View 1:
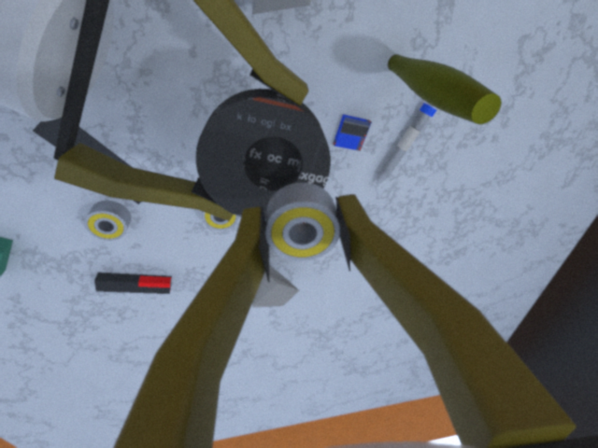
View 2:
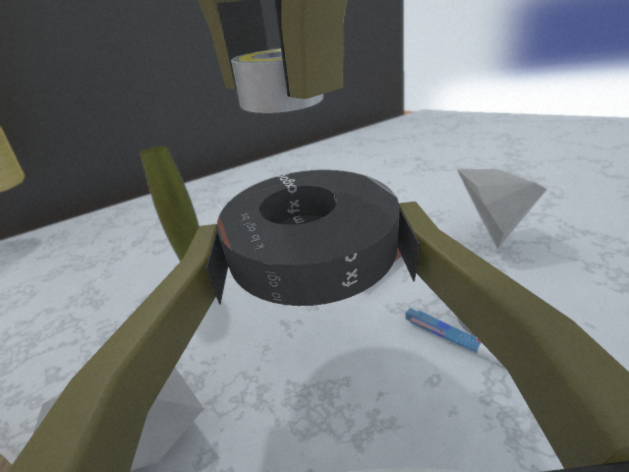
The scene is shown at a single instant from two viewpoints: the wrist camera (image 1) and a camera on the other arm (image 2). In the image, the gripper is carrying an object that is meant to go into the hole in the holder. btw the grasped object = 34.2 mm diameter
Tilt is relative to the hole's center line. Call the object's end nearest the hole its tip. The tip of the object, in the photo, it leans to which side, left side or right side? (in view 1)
right

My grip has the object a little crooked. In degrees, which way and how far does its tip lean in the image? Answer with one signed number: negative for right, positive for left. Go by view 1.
-2.0°

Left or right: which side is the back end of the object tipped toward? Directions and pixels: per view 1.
Left

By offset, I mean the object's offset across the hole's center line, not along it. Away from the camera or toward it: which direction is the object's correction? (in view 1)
Toward the camera.

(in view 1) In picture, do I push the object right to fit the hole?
No
